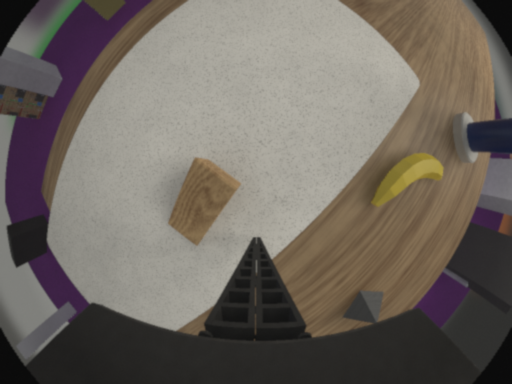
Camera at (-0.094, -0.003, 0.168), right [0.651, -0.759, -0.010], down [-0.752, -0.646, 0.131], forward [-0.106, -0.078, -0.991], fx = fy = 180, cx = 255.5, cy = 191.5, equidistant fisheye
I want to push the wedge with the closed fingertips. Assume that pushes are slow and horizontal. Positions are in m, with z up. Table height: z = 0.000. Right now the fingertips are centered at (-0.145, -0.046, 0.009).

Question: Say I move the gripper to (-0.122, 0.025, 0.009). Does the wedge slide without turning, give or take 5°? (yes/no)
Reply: no

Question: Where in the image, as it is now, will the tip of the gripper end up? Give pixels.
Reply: (214, 172)
